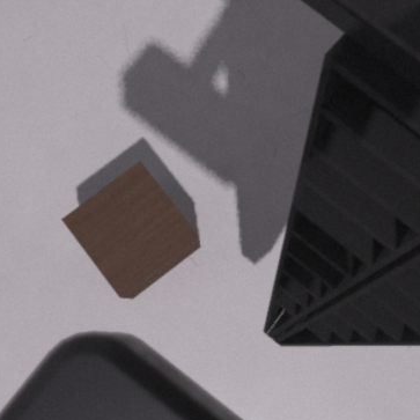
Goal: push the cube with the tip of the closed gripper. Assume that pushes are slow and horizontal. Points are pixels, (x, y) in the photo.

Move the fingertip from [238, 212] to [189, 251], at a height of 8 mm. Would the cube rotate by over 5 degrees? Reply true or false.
true

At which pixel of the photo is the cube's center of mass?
[136, 234]
